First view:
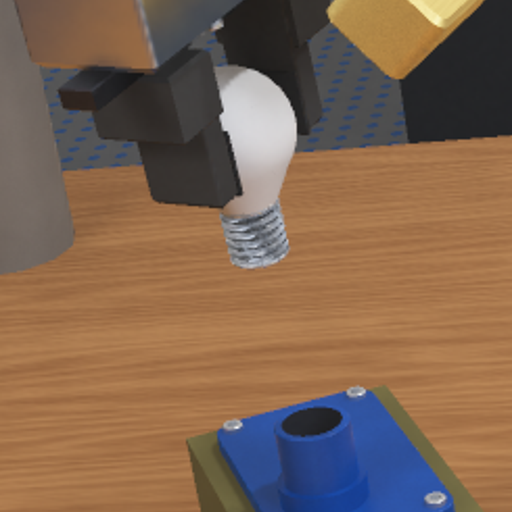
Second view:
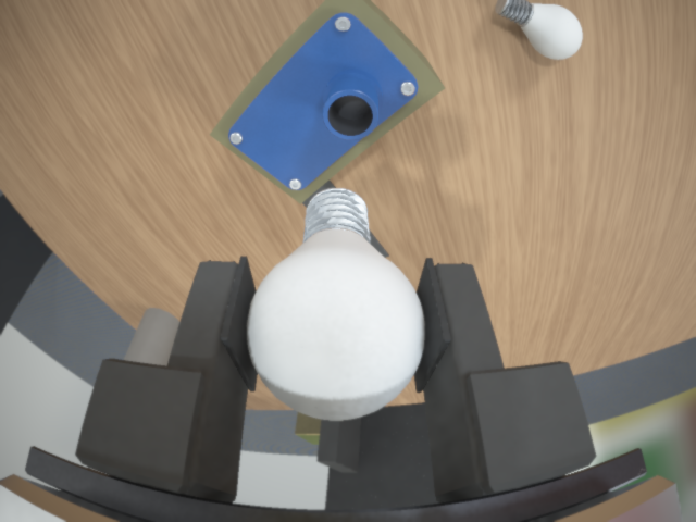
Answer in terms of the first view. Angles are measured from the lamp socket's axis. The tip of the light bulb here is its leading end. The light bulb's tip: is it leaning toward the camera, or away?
away

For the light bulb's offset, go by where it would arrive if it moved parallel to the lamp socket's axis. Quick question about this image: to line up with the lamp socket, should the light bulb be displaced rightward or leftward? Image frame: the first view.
It should be displaced rightward.

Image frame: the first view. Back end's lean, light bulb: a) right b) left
b

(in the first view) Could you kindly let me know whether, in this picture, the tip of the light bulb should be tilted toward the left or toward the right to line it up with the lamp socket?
The tip should be tilted toward the left.

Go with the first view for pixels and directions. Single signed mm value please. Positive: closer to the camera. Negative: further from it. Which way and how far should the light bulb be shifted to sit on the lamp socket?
4.3

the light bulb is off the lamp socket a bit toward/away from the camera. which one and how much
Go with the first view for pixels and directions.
away, 4.3 mm

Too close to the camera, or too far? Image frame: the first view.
Too far.
